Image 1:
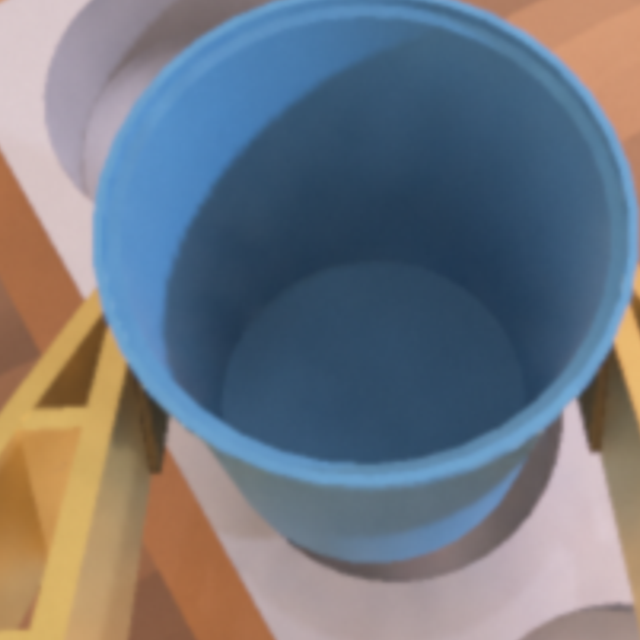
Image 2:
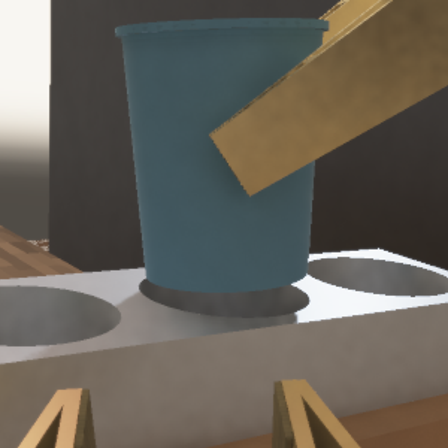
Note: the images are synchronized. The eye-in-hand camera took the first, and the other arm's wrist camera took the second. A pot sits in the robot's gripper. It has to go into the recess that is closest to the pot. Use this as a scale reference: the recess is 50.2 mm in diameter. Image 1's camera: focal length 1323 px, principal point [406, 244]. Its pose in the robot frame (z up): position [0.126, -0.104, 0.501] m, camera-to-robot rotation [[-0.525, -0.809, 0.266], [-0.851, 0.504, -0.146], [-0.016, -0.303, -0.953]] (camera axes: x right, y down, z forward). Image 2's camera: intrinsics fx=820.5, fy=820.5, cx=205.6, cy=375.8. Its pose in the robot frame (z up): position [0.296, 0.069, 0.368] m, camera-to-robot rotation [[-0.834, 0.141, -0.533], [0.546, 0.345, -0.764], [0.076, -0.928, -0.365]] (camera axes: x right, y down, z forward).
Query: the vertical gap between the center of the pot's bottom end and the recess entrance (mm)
6.4 mm
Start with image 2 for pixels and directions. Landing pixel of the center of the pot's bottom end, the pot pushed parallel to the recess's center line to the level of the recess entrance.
[224, 294]
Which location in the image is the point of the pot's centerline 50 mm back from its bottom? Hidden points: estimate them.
[223, 87]
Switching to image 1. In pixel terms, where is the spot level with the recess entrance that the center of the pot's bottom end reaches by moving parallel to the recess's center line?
[375, 410]
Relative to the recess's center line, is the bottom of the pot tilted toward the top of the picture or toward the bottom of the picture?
Down
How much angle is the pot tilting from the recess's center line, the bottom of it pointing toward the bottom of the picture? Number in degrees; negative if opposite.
6
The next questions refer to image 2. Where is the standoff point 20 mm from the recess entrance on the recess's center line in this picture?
[230, 223]
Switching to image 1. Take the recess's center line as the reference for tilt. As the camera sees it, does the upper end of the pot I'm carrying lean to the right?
Yes
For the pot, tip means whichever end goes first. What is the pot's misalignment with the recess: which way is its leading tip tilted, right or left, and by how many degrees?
Left, 2 degrees
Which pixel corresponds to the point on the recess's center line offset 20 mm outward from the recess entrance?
[393, 384]
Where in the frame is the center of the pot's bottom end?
[374, 402]
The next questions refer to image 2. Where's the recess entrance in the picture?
[224, 291]
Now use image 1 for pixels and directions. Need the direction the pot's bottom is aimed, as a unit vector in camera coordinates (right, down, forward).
[-0.01, 0.40, 0.92]
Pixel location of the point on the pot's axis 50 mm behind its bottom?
[368, 272]
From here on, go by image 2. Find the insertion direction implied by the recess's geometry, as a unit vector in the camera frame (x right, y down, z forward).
[-0.08, 0.93, 0.36]
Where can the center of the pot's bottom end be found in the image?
[226, 272]
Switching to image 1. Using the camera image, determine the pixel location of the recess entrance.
[396, 411]
